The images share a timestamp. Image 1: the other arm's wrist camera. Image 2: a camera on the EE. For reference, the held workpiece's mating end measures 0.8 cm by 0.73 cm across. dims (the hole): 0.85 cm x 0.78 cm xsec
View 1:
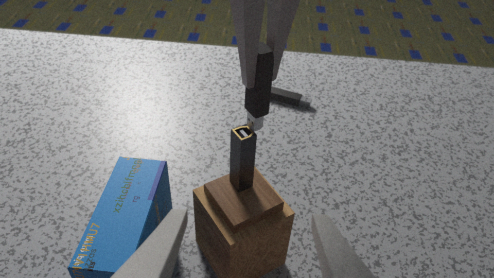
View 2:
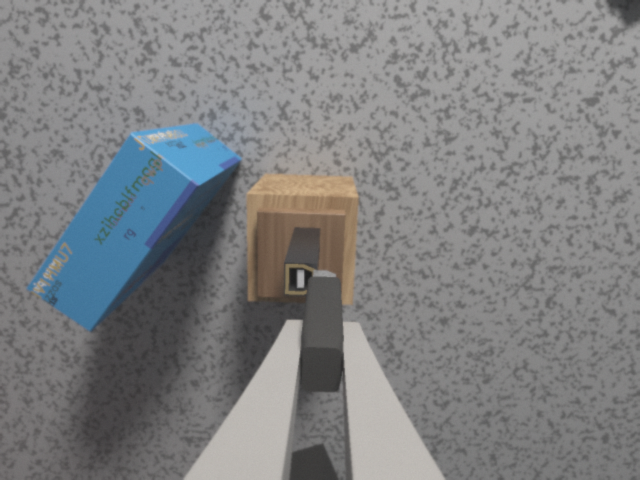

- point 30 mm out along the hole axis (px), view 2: (293, 319)

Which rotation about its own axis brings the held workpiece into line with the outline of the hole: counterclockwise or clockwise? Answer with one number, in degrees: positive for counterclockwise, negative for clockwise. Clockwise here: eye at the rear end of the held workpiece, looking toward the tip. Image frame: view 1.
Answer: 0

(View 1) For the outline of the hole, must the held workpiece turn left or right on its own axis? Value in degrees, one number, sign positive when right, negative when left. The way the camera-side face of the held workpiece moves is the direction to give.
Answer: 0
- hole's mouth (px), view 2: (300, 279)
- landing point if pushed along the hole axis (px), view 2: (324, 280)
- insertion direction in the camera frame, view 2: [0.02, -0.28, 0.96]
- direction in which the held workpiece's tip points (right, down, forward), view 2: [0.02, -0.28, 0.96]

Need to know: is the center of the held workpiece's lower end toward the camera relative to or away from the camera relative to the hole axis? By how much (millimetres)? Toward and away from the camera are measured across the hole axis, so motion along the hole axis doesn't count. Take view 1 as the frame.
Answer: away, 4.6 mm
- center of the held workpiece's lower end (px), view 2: (324, 281)
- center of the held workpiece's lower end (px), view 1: (255, 126)
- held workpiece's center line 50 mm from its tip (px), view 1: (260, 53)
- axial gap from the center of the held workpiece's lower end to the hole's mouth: 1.1 mm
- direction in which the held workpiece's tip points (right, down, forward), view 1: [-0.05, 0.74, 0.67]
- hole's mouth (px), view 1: (243, 132)
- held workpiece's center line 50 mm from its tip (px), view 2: (321, 362)
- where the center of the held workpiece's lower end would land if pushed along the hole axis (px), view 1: (255, 127)
